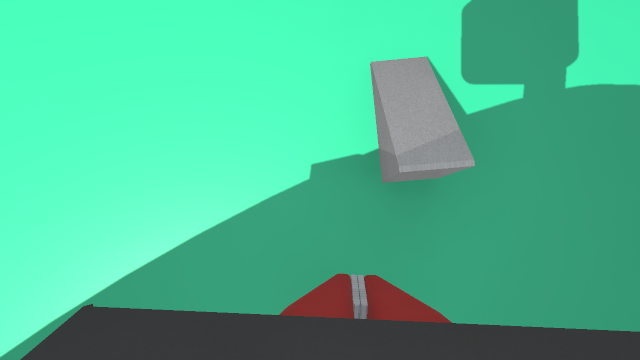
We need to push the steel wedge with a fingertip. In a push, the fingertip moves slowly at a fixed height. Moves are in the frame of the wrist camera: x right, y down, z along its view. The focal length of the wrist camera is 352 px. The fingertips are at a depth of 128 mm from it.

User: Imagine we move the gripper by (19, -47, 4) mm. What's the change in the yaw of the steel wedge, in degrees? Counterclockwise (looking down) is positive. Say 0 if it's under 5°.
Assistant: 0

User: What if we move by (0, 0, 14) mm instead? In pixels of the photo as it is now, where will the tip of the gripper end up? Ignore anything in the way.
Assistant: (352, 274)

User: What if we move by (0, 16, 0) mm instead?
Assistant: (356, 328)

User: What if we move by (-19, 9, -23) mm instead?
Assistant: (300, 338)
